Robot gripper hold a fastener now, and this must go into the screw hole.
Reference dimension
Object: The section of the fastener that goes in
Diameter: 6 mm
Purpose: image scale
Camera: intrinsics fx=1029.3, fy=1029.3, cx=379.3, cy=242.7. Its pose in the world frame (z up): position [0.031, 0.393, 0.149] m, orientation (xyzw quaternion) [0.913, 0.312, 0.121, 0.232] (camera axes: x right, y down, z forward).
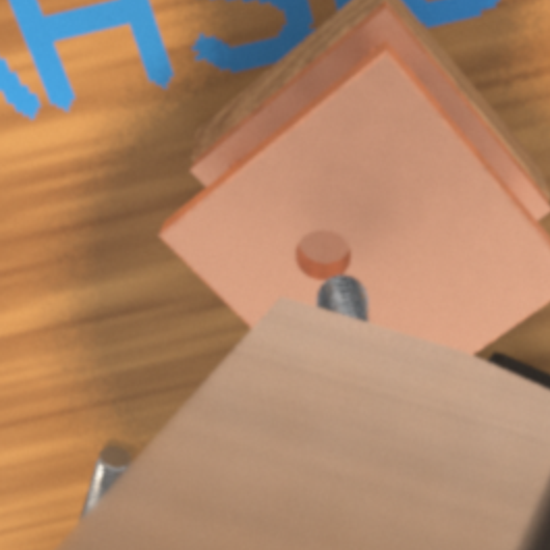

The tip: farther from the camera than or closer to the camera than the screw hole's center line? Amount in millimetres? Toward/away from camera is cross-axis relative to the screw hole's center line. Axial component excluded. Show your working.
Tip at x=342, y=297, screw hole at x=323, y=255
Gap along the axis ≈ 8.9 mm
Pushed straight in, it lands at x=344, y=263
Its miss has a component of 6.1 px farther from the camera
Scale that way ≈ 7.3 px/mm
Offset = 6.1 / 7.3 = 0.8 mm
Answer: 0.8 mm farther
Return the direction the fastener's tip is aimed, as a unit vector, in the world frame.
[0.16, -0.13, -0.98]
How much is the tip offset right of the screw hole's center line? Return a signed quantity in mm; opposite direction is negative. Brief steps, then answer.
Tip at x=342, y=297, screw hole at x=323, y=255
Gap along the axis ≈ 8.9 mm
Pushed straight in, it lands at x=344, y=263
Its miss has a component of 22.4 px right
Scale that way ≈ 8.1 px/mm
Offset = 22.4 / 8.1 = 2.8 mm
Answer: 2.8
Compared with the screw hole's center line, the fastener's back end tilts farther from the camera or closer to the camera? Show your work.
If it were straight, the fastener would be seen about 28° from end-on
It's seen about 22° from end-on
Its back end leans 28 - 22 = 6° closer to the camera, so its tip points farther from the camera
Answer: Closer
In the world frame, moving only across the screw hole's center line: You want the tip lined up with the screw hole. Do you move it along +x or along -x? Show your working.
Move right ≈ -2.8 mm, along [0.84, 0.54, 0.09]
Move farther from the camera ≈ -0.8 mm, along [0.53, -0.84, 0.09]
x: -2.8 × 0.84 + -0.8 × 0.53 = -2.8 mm
Answer: -x
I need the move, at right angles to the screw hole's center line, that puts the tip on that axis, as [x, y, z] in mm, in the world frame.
[-2.8, -0.8, -0.3]
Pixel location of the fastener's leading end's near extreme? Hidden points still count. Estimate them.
x=344, y=274
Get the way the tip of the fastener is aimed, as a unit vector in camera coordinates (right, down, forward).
[-0.03, -0.32, 0.95]
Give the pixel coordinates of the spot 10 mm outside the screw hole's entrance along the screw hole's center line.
x=318, y=292
